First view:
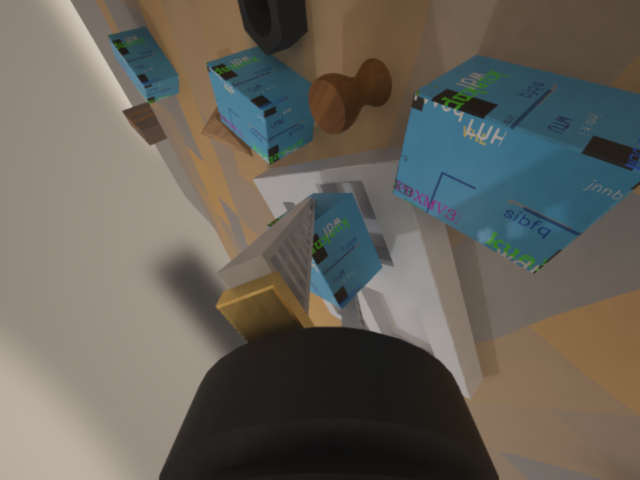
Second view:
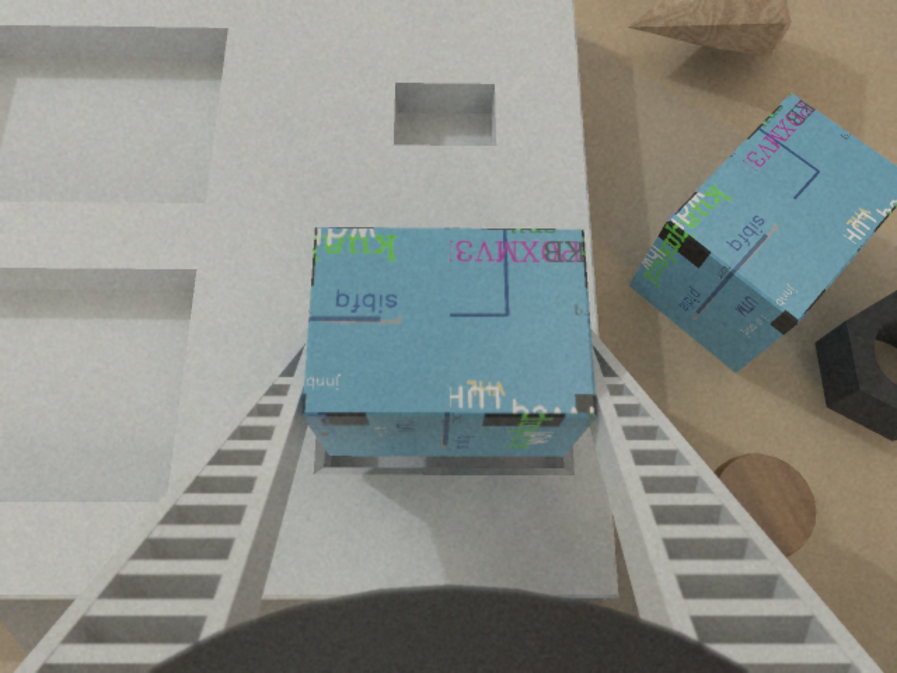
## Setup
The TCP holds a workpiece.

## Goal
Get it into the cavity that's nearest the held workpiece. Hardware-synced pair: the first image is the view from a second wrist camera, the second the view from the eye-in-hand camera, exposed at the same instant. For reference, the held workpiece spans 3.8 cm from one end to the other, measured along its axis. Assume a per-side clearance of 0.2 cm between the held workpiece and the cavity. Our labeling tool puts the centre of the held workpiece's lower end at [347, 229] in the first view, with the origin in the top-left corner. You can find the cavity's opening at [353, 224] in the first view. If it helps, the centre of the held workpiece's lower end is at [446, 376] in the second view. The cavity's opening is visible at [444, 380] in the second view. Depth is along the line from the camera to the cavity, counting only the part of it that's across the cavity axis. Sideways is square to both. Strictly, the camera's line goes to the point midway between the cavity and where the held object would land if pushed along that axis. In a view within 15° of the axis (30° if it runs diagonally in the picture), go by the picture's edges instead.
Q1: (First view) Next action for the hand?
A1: It's lined up and straight, so slide it straight in.
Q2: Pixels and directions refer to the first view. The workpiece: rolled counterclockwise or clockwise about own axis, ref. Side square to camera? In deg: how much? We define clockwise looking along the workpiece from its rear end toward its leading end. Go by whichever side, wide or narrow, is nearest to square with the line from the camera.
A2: Clockwise, 30°
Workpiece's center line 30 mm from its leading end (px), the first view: [313, 257]
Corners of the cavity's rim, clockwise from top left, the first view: [317, 185], [360, 184], [391, 264], [348, 252]
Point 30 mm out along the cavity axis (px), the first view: [320, 251]
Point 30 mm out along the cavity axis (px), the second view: [446, 337]
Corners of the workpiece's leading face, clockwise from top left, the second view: [341, 303], [552, 305], [560, 454], [332, 453]
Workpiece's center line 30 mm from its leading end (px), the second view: [449, 331]
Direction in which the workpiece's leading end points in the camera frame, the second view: [-0.02, 0.34, 0.94]
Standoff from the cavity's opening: 6.1 mm
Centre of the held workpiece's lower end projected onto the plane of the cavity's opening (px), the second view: [446, 384]
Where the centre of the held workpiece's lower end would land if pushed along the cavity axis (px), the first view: [354, 223]
